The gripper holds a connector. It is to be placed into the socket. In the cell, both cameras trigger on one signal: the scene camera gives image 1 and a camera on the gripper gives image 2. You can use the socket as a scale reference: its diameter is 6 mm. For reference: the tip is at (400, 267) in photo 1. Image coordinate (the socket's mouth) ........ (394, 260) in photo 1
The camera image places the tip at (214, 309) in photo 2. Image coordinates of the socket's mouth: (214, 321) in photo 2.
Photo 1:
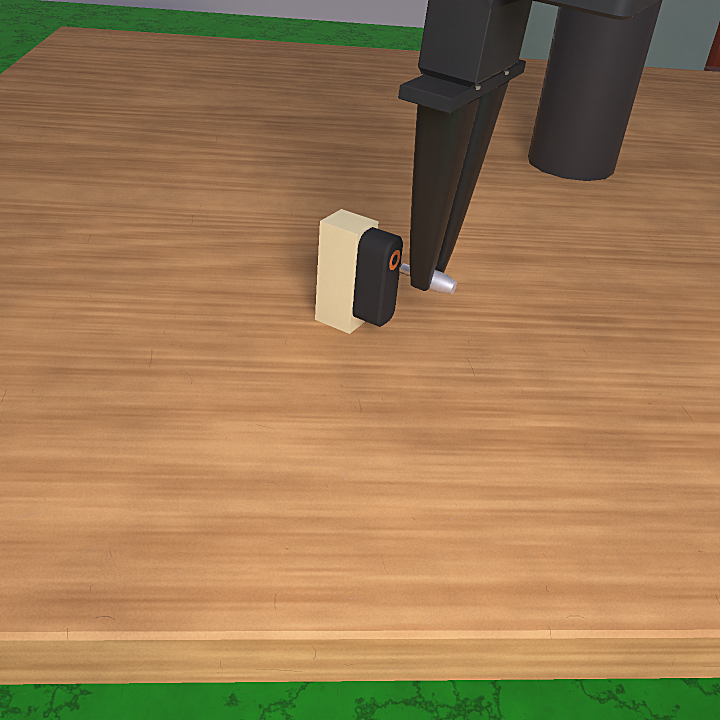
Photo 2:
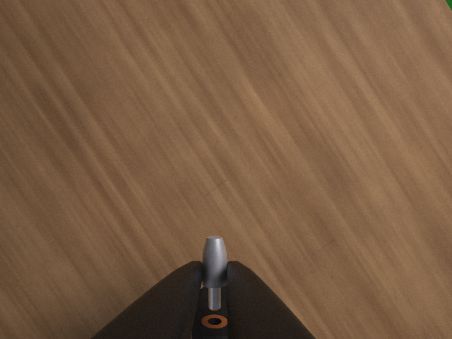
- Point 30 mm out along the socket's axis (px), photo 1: (445, 277)
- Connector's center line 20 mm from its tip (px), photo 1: (434, 280)
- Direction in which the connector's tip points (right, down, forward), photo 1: [-0.86, -0.38, 0.34]
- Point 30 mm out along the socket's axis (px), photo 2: (217, 252)
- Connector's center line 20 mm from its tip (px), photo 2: (214, 263)
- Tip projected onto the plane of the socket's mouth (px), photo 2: (214, 317)
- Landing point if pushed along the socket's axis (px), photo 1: (394, 265)
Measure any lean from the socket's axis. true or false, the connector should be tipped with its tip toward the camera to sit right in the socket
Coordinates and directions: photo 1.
false
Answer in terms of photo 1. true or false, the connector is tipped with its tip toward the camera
true
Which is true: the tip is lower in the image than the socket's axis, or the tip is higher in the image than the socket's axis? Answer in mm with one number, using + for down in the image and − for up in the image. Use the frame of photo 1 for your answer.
2.6
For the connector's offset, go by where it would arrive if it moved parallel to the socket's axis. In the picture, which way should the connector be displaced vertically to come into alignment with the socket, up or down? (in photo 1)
Up
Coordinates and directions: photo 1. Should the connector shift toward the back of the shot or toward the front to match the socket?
Toward the front
